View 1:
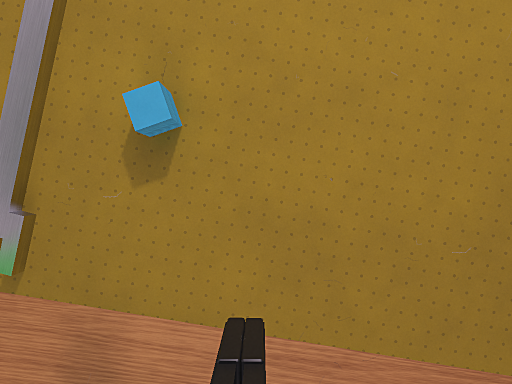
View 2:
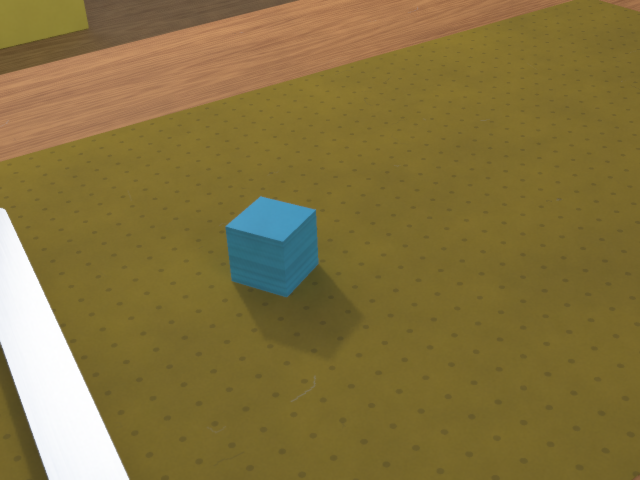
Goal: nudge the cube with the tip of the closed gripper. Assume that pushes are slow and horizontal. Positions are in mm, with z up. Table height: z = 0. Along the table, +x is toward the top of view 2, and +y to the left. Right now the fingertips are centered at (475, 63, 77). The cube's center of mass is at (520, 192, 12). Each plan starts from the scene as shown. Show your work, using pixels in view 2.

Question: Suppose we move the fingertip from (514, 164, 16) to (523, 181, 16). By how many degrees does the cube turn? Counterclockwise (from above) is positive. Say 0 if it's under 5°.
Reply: Center of mass: (273, 245)
Path: (349, 244) to (302, 232)
Looking along the push, its line passes 8 mm right of the center of mass.
Pushing on the right turns it counterclockwise.
Answer: 29

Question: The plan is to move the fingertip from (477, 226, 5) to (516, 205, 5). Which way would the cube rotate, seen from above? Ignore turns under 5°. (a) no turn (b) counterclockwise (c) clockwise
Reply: Center of mass: (273, 245)
Path: (171, 334) to (241, 267)
Looking along the push, its line passes 9 mm left of the center of mass.
Pushing on the left turns it clockwise.
Answer: c

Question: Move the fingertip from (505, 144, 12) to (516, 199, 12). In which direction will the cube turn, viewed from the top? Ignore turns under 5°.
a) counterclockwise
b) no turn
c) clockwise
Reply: Center of mass: (273, 245)
Path: (404, 263) to (256, 252)
Looking along the push, its line passes 5 mm left of the center of mass.
Pushing on the left turns it clockwise.
Answer: c
